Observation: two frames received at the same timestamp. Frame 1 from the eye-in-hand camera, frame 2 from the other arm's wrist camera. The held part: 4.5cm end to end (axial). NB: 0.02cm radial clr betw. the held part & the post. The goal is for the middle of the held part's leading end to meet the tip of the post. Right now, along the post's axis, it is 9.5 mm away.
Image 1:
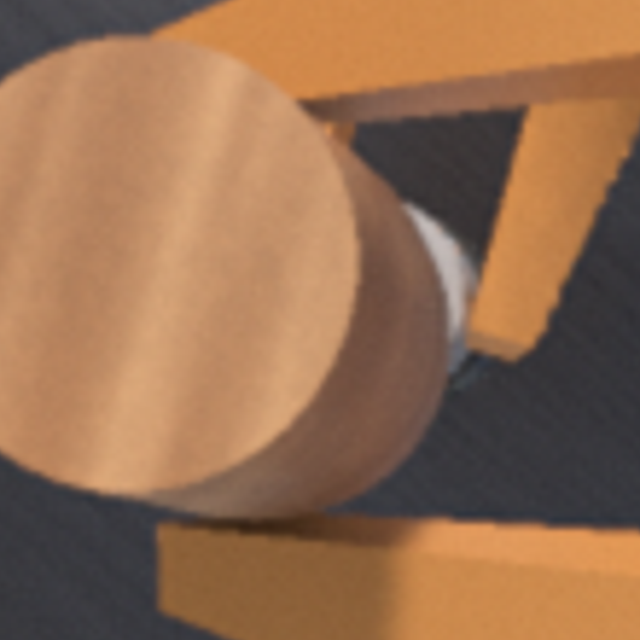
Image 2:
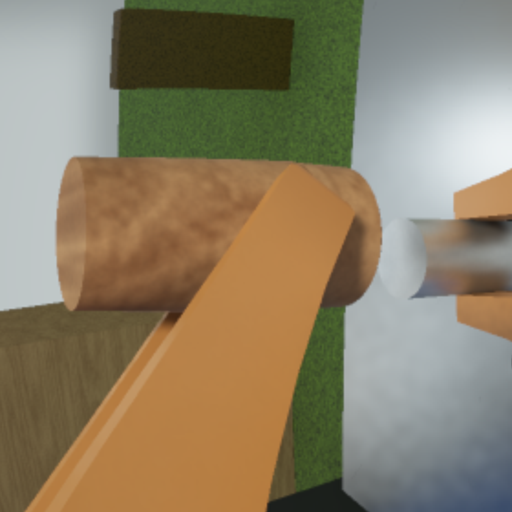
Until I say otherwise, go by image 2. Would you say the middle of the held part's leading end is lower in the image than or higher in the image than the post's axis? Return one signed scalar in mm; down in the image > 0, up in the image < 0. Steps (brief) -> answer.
Leading end at [339, 237], post at [400, 258]
Gap along the axis ≈ 9.5 mm
Pushed straight on, it lands at [385, 237]
Its miss has a component of 21.9 px up in the image
Scale that way ≈ 5.82 px/mm
Offset = 21.9 / 5.82 = 3.8 mm
Answer: -3.8
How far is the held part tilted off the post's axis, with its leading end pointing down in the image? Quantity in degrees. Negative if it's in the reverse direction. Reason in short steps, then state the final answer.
Leading end at [339, 237]
30 mm back along its center line: [169, 234]
If it were straight, that would be at [165, 238]
The difference has a component of 3.3 px up in the image
At about 7.07 px/mm, that's 3.3 / 7.07 = 0.5 mm
Its tail end leans asin(0.5 / 30) = 1° that way, so its leading end points down in the image
Answer: 1
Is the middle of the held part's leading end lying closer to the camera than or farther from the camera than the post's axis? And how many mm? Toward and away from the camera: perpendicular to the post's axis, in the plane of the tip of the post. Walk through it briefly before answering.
Leading end at [339, 237], post at [400, 258]
Gap along the axis ≈ 9.5 mm
Pushed straight on, it lands at [385, 237]
Its miss has a component of 15.0 px farther from the camera
Scale that way ≈ 3.47 px/mm
Offset = 15.0 / 3.47 = 4.3 mm
Answer: 4.3 mm farther
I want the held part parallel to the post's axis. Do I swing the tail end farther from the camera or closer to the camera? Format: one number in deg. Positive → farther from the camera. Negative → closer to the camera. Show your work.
If it were straight, the held part would be seen about 58° from end-on
It's seen about 55° from end-on
Its tail end leans 58 - 55 = 3° closer to the camera, so its leading end points farther from the camera
Answer: 3
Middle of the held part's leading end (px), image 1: [273, 337]
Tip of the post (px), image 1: [363, 295]
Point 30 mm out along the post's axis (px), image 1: [307, 275]
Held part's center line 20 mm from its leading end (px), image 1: [222, 310]
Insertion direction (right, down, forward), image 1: [0.16, 0.00, 0.99]
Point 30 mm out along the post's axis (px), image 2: [236, 263]
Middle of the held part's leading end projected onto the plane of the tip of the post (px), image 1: [293, 339]
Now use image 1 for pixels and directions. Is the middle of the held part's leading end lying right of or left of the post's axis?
Left
